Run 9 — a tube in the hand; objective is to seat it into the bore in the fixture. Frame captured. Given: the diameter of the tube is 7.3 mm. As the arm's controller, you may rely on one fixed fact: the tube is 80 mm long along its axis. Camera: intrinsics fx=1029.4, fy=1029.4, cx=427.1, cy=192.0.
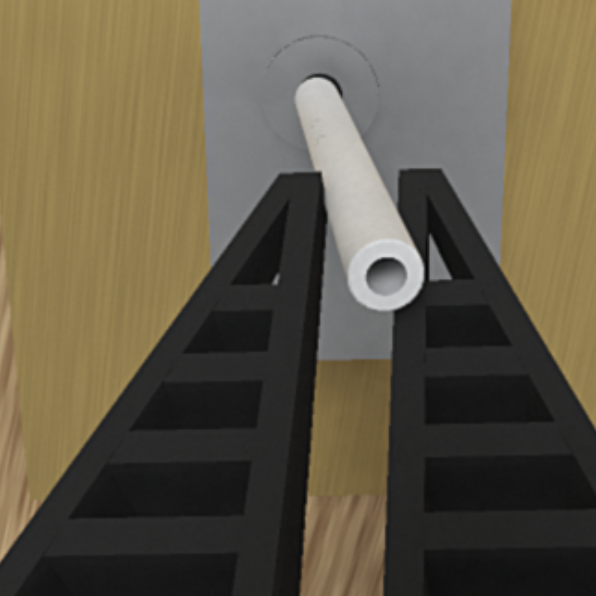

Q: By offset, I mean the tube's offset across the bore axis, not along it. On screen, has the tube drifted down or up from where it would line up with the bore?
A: Up
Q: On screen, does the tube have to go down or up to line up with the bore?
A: Down
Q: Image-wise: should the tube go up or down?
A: Down
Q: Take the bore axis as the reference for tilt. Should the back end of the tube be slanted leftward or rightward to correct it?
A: It should be slanted leftward.
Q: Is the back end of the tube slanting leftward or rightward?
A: It slants rightward.
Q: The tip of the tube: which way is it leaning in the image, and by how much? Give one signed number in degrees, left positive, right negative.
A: 7°
